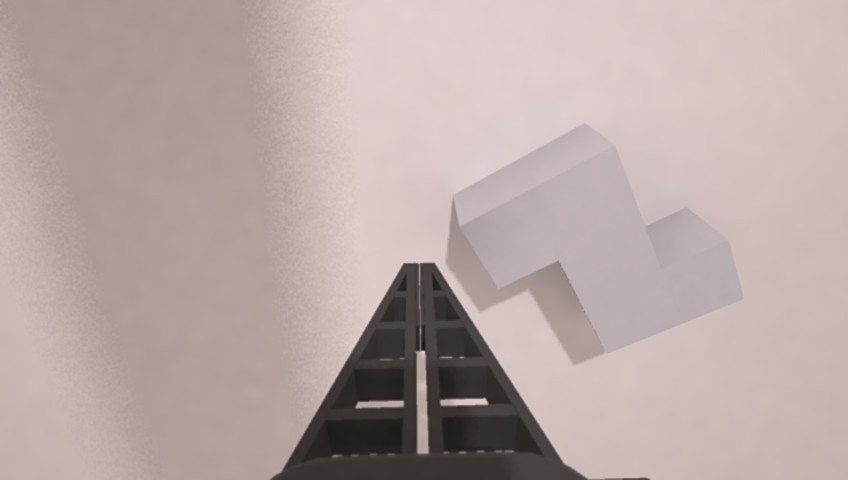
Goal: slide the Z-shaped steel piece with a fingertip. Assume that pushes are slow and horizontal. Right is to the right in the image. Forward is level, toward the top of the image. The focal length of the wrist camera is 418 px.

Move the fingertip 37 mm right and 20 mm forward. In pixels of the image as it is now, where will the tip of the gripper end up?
[524, 227]

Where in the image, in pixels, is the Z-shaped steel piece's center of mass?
[596, 246]

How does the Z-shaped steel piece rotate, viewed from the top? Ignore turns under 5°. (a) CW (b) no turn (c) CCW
a

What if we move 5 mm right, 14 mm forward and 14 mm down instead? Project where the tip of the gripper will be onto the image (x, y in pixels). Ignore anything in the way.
[432, 223]
